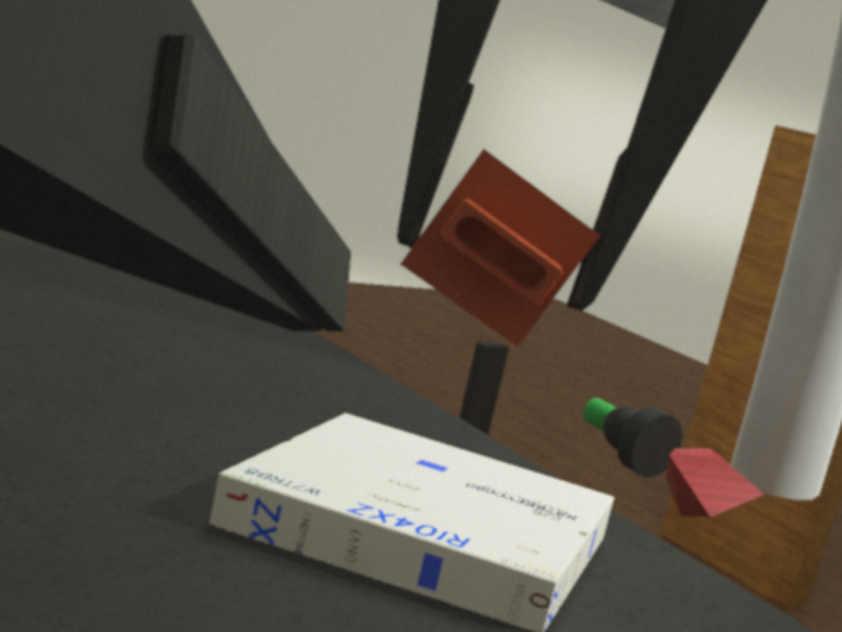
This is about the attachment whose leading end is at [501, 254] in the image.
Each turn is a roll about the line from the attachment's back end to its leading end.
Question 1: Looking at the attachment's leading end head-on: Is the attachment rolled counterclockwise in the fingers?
No
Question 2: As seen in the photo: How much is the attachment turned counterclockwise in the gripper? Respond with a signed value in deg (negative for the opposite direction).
-15
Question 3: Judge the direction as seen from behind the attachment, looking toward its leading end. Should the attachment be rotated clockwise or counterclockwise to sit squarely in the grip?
Clockwise
